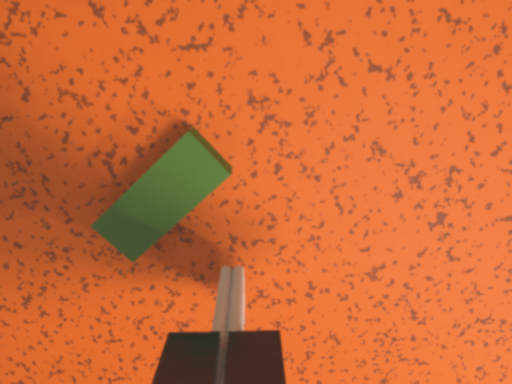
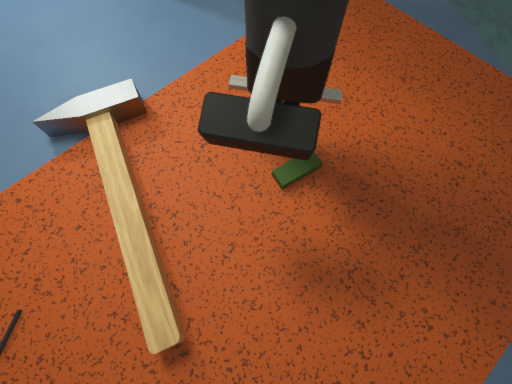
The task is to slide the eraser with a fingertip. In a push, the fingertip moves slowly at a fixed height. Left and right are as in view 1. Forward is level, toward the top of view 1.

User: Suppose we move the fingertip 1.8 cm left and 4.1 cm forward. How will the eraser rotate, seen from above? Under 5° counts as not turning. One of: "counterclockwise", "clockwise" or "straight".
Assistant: counterclockwise

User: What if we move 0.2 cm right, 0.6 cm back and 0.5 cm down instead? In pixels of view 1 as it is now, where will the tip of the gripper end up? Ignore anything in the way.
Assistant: [240, 290]
